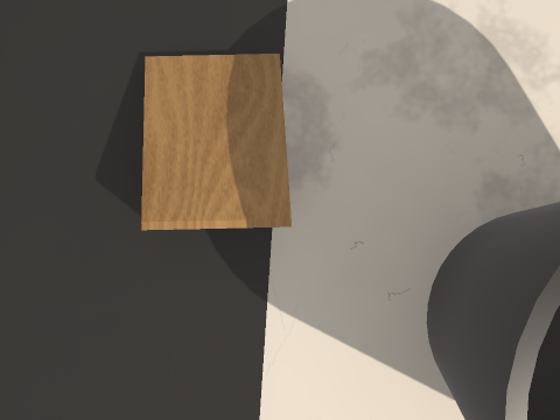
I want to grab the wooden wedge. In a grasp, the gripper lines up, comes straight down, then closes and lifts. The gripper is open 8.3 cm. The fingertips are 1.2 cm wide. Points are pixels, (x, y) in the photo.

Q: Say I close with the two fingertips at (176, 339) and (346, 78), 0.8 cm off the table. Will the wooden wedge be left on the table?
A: Yes
